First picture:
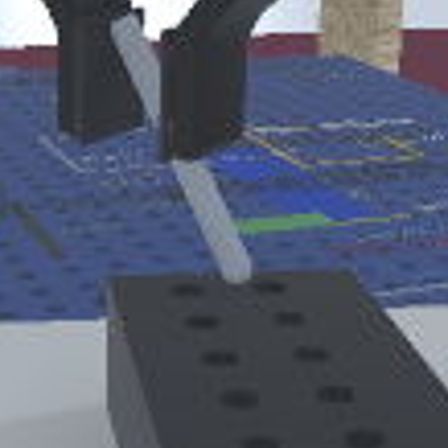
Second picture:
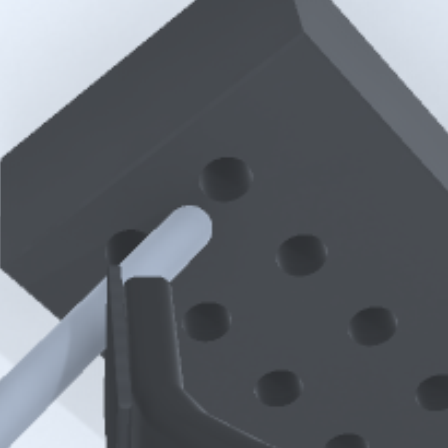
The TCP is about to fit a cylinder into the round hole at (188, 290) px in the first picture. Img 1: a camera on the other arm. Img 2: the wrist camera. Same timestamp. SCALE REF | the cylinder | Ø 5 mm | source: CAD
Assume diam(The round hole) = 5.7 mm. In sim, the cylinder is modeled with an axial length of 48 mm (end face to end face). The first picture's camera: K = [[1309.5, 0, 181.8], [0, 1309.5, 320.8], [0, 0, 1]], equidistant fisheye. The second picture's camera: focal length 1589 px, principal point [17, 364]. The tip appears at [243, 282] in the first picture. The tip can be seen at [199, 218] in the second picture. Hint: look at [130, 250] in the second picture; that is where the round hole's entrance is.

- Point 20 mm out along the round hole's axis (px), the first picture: [191, 172]
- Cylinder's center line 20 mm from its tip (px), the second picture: [108, 309]
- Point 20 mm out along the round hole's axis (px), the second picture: [140, 361]
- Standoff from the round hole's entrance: 1.4 mm
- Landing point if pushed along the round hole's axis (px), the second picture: [198, 211]
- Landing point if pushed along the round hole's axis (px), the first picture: [242, 291]

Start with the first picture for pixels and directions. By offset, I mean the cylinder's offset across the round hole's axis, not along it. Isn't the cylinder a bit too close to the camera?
No

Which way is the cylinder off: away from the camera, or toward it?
away

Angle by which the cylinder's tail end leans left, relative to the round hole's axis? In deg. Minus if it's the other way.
27

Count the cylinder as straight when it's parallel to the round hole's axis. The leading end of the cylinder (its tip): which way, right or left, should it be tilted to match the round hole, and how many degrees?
Left, 27°

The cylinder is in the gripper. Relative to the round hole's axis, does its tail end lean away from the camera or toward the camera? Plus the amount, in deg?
Away, 19 deg

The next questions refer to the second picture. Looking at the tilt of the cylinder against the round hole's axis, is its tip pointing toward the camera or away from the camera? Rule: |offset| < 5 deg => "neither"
Away

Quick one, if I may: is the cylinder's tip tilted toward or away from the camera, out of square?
Away
